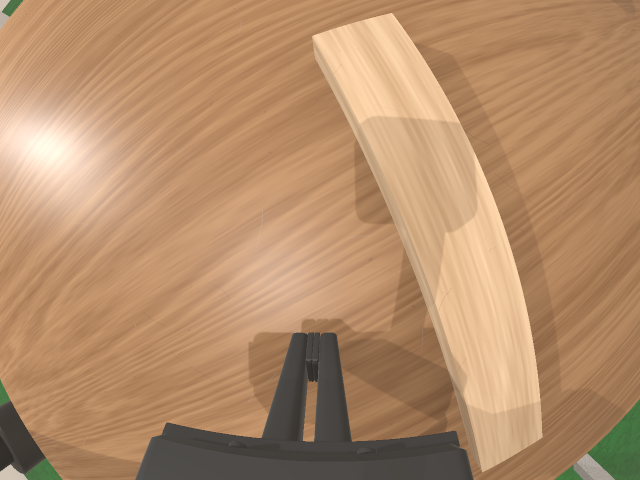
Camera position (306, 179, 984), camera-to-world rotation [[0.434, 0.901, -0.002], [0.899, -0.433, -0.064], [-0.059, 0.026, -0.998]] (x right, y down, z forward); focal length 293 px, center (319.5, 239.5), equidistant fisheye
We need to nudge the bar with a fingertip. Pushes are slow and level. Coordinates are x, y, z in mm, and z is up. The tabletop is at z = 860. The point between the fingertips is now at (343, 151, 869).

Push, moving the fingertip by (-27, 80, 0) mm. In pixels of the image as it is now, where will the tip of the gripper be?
(461, 199)

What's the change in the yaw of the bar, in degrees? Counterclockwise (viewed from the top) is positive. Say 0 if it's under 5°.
-18
